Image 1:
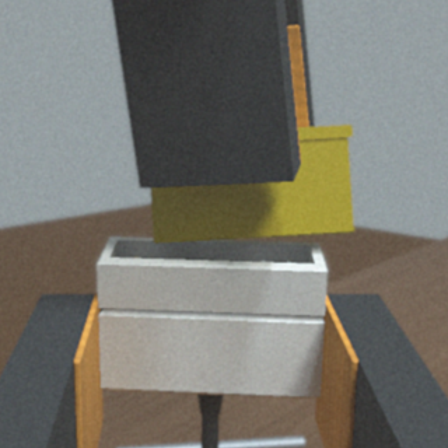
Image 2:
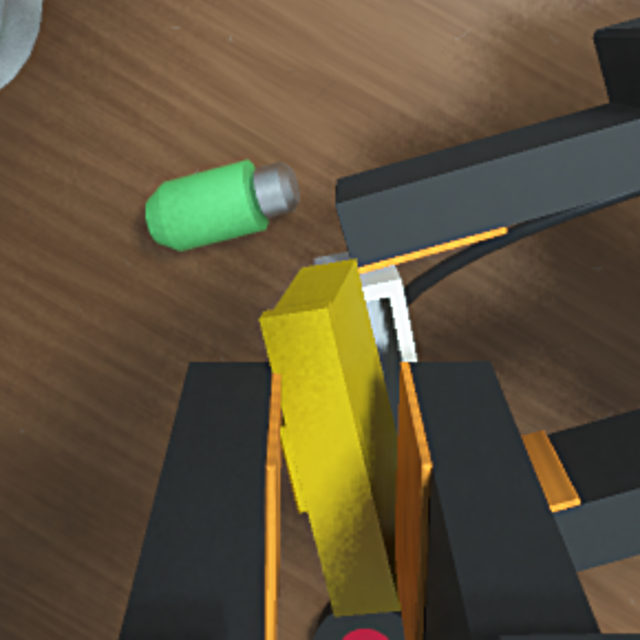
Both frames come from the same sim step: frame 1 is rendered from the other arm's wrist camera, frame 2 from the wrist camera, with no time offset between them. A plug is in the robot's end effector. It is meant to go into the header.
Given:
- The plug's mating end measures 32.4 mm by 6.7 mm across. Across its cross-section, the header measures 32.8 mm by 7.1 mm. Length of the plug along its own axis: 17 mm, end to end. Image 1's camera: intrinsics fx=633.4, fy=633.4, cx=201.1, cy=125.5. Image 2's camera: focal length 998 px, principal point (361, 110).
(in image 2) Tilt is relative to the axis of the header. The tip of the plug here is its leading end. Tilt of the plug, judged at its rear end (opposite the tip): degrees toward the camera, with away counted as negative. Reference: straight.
-5°
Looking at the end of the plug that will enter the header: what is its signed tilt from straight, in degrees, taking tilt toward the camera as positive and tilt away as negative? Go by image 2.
5°
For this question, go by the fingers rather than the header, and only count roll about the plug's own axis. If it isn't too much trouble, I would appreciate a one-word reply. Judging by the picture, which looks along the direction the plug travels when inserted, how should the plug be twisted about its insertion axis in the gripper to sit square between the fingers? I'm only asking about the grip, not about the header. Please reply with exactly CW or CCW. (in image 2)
CW
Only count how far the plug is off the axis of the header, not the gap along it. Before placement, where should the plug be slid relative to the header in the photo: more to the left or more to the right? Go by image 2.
It should be slid more to the right.
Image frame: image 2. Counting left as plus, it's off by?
2 mm
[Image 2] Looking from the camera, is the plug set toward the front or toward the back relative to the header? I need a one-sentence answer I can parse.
It is set toward the front.
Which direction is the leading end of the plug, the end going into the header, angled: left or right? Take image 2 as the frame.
right
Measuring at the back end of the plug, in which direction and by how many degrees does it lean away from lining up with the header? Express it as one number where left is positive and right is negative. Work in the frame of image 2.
+14°
